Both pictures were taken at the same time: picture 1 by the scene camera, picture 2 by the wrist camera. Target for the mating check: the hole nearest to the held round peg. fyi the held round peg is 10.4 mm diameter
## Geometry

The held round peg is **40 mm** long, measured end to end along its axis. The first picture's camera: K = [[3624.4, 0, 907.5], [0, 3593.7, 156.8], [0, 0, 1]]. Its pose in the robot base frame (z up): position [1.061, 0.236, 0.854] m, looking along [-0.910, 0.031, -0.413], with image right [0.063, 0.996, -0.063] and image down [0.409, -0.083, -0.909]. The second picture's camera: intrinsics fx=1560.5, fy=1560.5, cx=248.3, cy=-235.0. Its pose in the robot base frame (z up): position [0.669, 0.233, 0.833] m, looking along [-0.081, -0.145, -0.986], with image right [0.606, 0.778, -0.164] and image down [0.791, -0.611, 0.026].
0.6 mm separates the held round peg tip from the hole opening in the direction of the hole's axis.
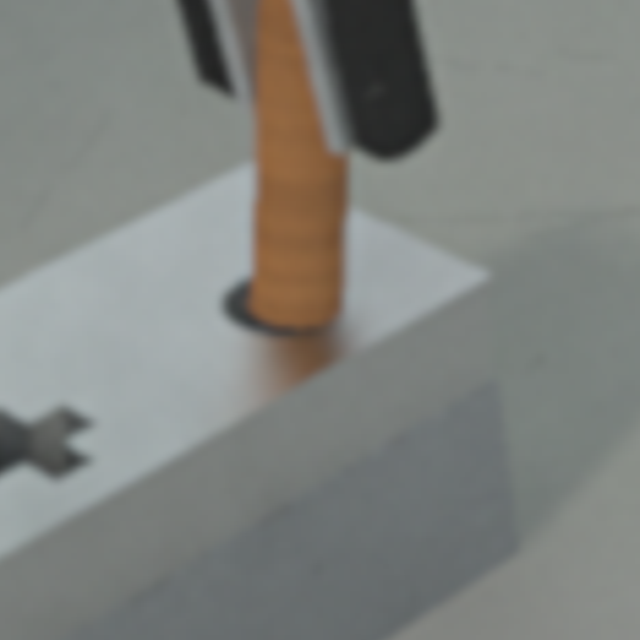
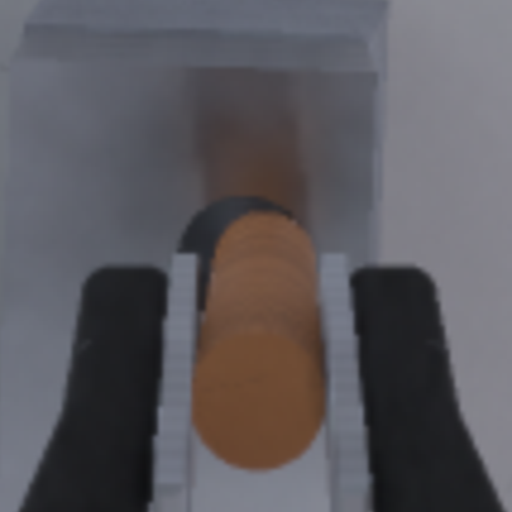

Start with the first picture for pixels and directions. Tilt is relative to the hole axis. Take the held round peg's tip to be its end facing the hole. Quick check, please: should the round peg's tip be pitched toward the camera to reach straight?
No
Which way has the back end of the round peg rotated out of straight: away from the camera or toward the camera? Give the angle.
Away from the camera, 5°
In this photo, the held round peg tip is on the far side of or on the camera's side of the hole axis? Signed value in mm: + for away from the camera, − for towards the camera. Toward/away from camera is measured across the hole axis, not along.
-1.5
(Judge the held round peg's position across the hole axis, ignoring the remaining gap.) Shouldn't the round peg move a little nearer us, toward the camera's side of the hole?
No
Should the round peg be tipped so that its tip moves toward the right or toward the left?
Its tip should move toward the right.
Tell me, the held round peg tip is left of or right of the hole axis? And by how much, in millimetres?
Right, 1.6 mm
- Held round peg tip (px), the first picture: [297, 304]
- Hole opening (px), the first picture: [283, 302]
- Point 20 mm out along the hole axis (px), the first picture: [280, 148]
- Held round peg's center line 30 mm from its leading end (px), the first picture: [306, 59]
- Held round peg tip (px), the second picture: [265, 263]
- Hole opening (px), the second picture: [243, 261]
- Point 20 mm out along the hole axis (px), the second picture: [243, 339]
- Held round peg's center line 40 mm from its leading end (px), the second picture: [257, 399]
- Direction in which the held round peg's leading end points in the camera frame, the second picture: [0.03, 0.06, 1.00]
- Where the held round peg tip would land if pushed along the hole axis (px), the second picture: [265, 261]
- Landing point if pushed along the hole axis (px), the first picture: [297, 309]
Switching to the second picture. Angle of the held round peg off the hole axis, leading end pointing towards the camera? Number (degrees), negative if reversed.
-5
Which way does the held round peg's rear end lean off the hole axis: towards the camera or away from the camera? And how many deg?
Towards, 5 degrees
